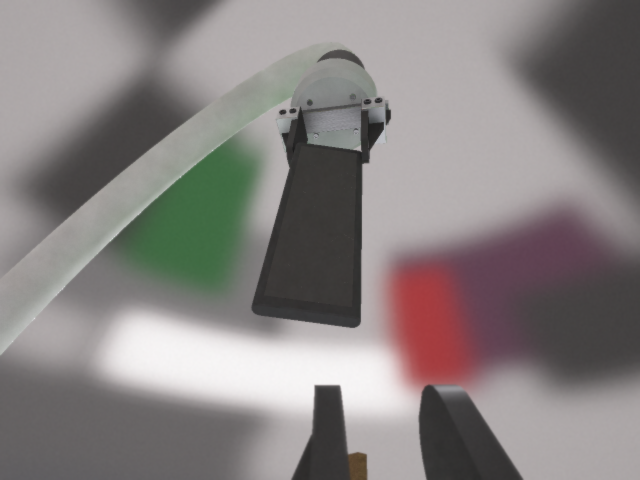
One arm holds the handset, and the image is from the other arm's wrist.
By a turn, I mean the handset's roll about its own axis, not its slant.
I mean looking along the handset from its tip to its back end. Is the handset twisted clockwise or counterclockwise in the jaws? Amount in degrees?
Clockwise, 15°
